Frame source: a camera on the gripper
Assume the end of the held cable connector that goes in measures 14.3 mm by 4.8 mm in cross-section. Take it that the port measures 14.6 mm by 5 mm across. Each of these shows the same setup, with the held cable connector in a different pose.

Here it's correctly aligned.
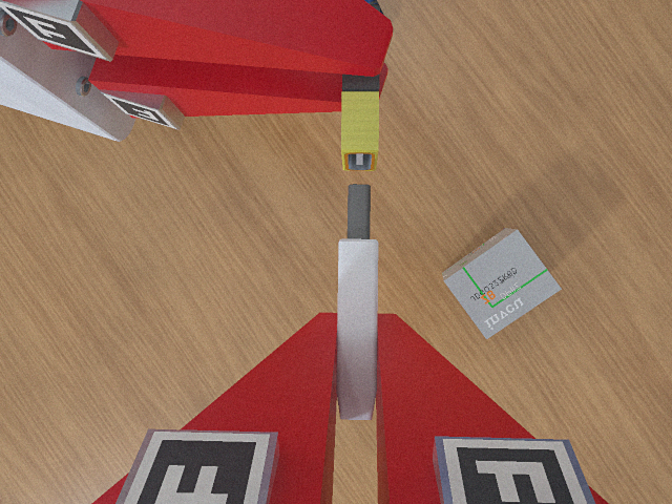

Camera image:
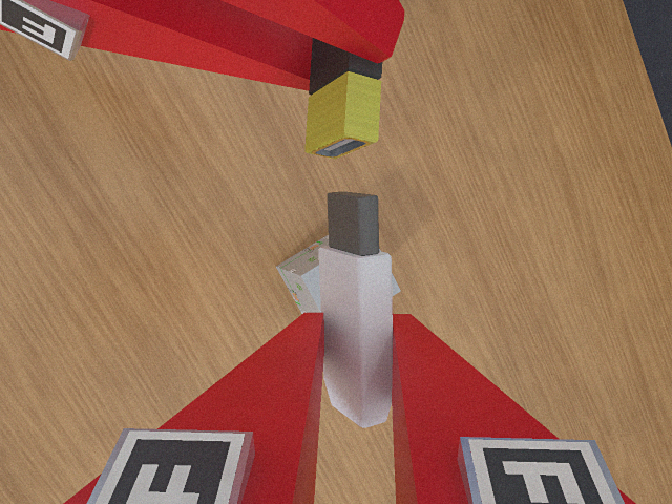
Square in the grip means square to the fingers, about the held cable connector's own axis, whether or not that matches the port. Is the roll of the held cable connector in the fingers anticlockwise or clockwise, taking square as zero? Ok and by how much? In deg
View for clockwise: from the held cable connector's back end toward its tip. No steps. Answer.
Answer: clockwise, 32°
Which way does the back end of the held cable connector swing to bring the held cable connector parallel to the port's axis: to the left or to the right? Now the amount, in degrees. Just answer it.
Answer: left, 5°
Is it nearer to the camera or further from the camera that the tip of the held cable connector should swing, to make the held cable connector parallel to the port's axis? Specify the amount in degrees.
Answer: further, 17°
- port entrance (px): [339, 148]
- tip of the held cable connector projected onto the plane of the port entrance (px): [354, 148]
